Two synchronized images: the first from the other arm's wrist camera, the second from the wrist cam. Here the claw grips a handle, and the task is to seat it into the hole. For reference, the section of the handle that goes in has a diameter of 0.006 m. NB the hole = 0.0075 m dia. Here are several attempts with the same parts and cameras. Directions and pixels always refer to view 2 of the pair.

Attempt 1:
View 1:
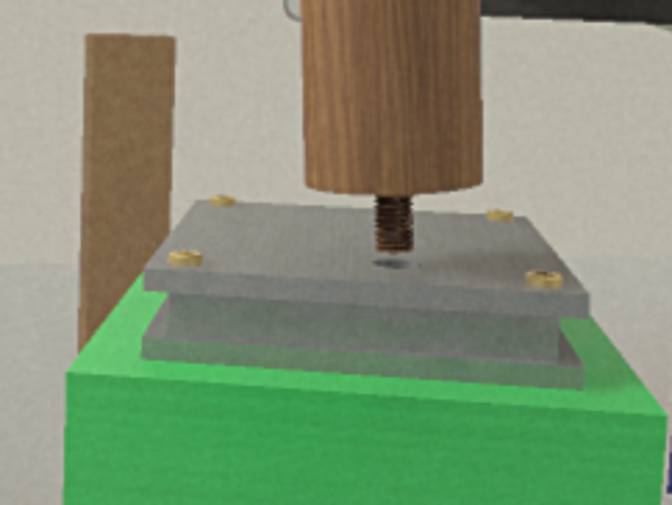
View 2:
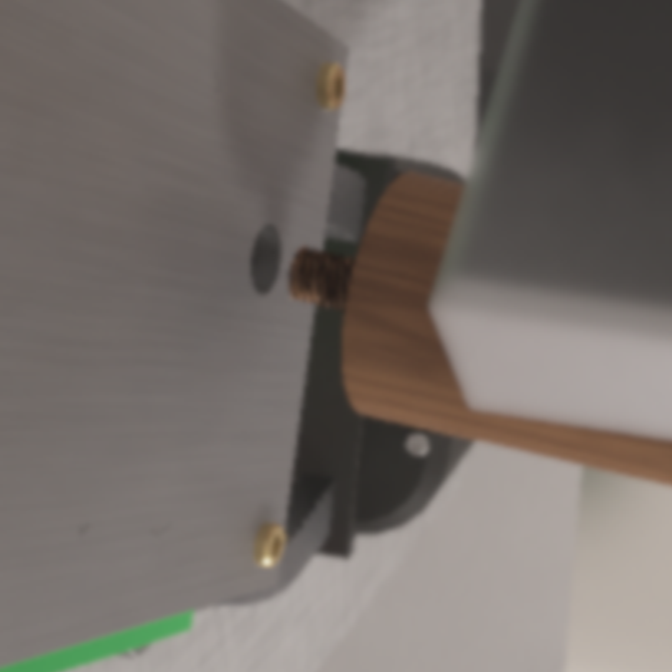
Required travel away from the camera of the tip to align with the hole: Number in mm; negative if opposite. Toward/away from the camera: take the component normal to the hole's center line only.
-2.4
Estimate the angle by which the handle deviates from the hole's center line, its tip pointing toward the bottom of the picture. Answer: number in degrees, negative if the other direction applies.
-4

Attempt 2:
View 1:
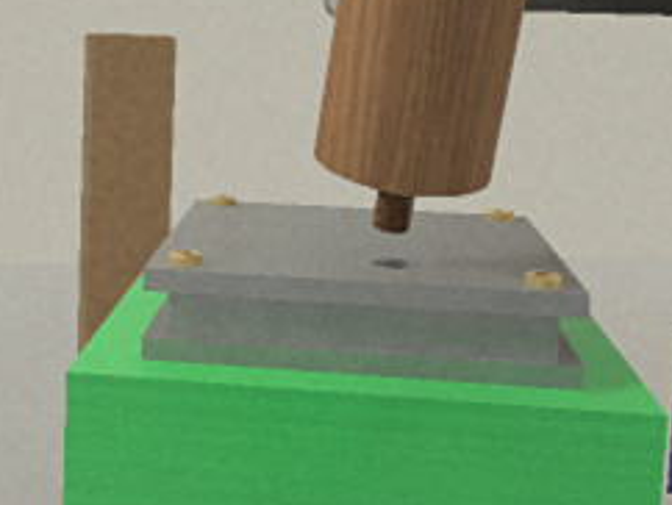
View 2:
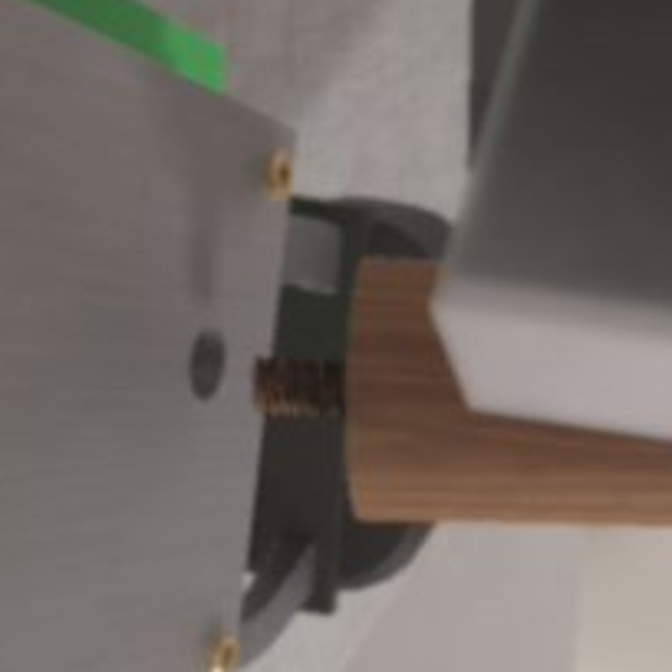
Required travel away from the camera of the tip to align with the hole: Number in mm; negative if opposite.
0.6
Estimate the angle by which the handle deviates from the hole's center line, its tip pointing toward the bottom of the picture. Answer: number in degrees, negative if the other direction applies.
6

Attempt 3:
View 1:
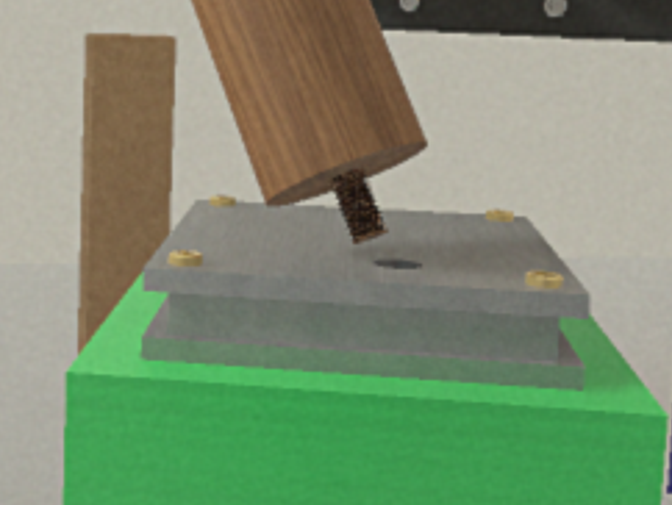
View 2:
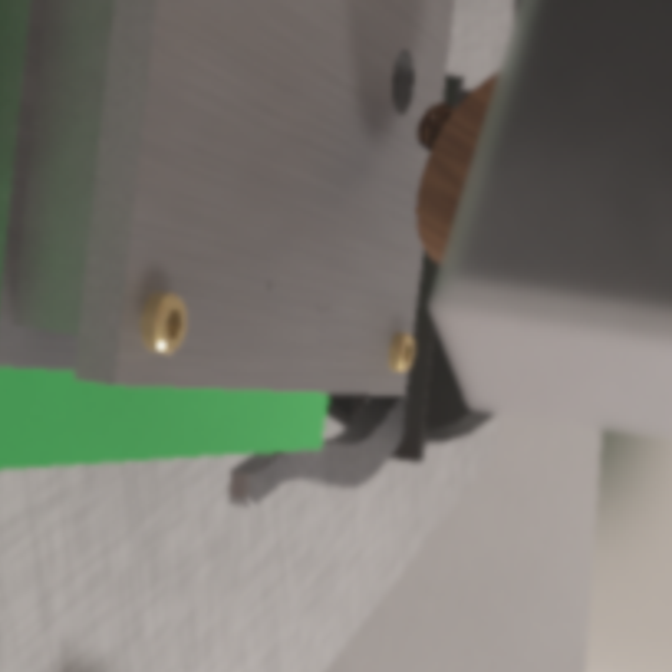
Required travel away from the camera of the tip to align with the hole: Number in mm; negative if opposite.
-0.1
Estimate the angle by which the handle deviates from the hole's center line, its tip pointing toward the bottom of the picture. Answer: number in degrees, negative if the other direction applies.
-21

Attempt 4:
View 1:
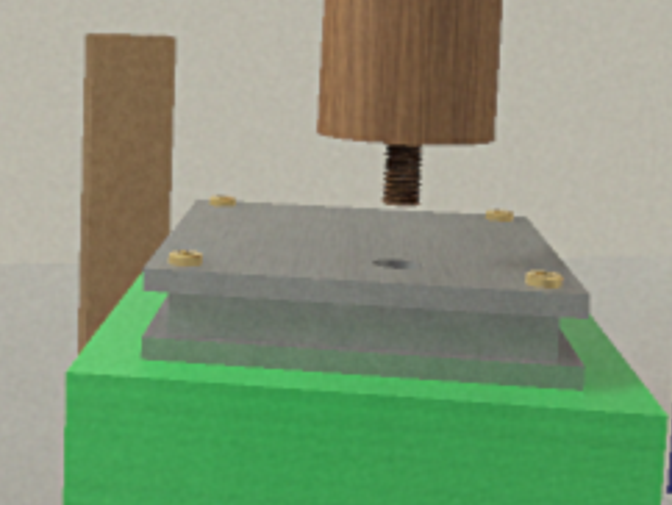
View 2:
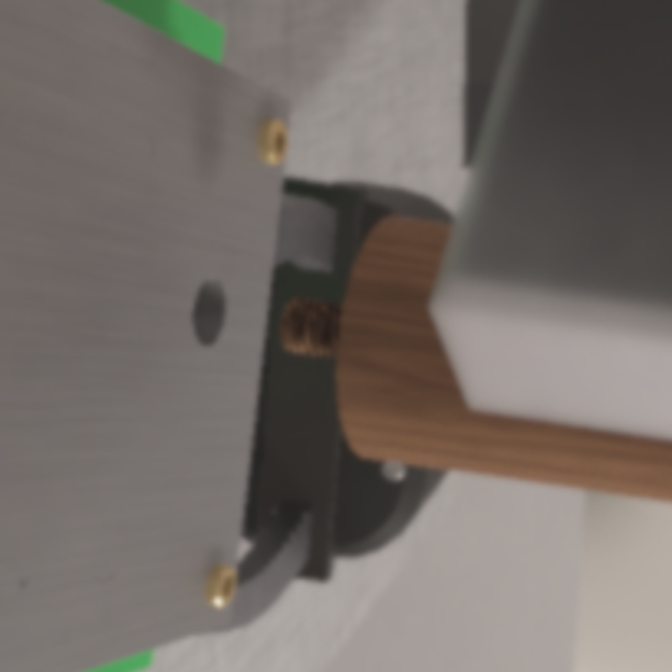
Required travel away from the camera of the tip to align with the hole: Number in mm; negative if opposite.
0.0
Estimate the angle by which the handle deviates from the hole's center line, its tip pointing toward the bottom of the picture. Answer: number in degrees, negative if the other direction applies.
0

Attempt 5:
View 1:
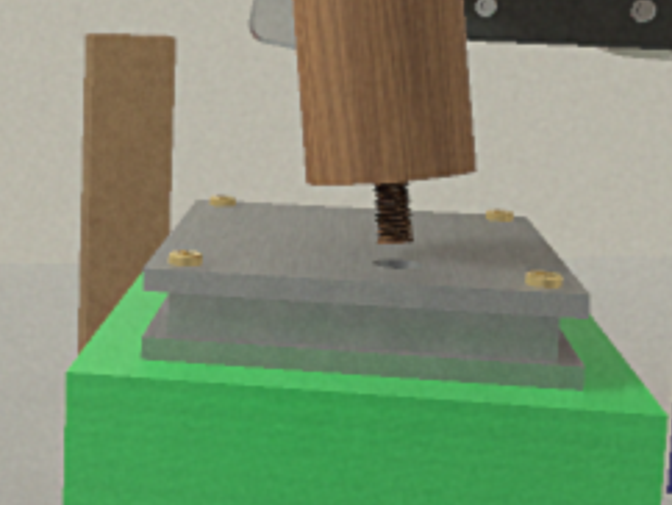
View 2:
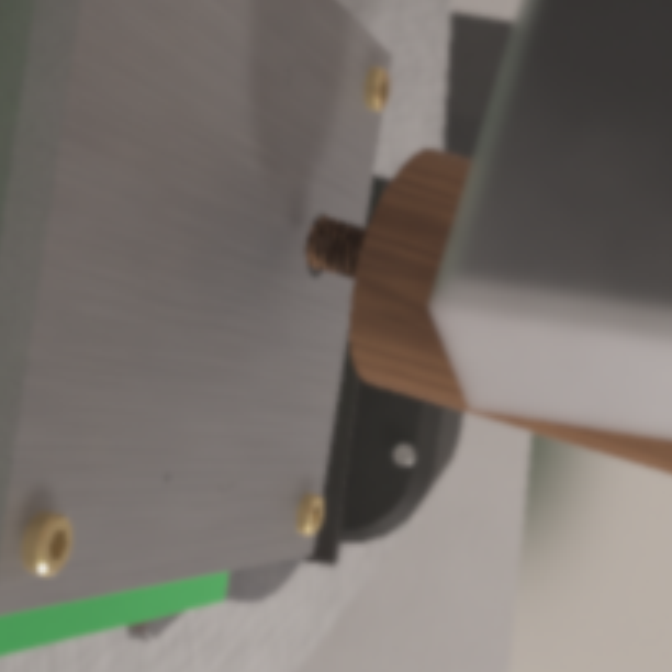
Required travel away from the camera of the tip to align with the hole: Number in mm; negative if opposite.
6.6
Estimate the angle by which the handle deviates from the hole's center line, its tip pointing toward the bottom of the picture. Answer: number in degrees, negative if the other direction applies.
-7

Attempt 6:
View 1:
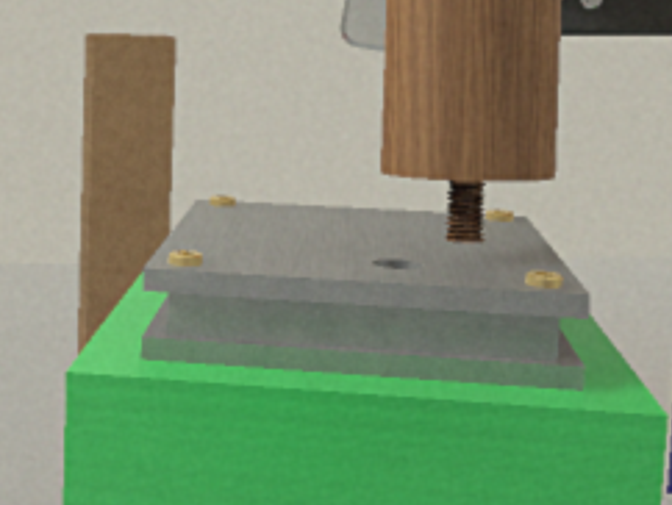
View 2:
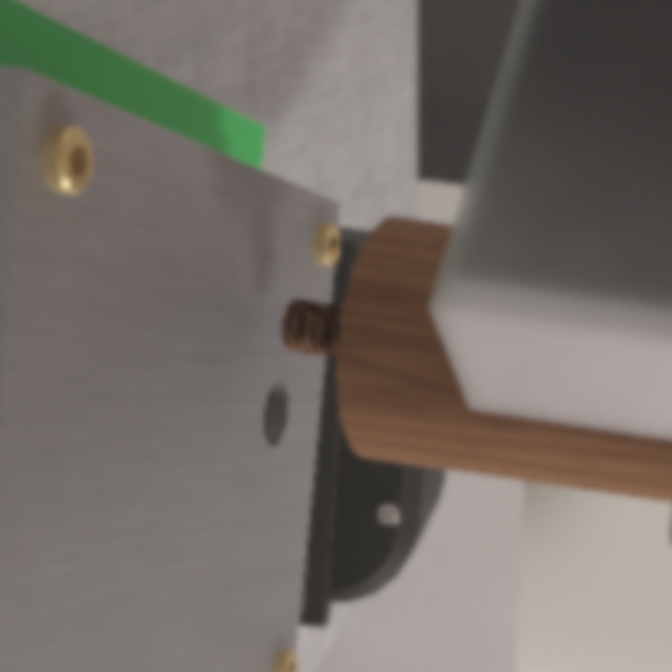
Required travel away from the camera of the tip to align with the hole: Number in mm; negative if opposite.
6.5
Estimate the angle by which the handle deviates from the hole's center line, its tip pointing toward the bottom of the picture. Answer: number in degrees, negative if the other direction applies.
-1
